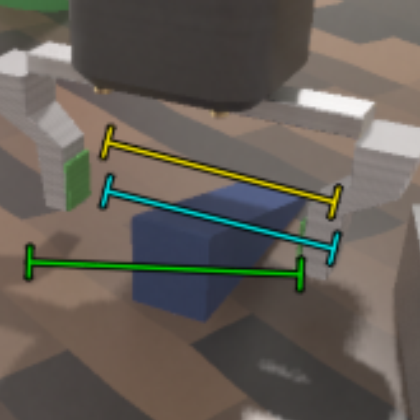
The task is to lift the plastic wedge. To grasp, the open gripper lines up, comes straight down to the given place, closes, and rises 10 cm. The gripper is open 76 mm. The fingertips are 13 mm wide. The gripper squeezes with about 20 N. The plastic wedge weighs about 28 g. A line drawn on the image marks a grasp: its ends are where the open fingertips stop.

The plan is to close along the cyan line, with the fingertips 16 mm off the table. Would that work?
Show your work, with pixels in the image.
Open fingertips: (106, 191) and (333, 248)
Way in: clear.
The fingers overlap it by 5 mm from their tips.
Width at the pads: 23 mm
Once gripped, the pads press on it head-on.
Weight: about 28 g
Center of mass: (214, 237), 1 mm horizontally from the middle of where it's gripped
The pads can hold that.
Answer: Yes
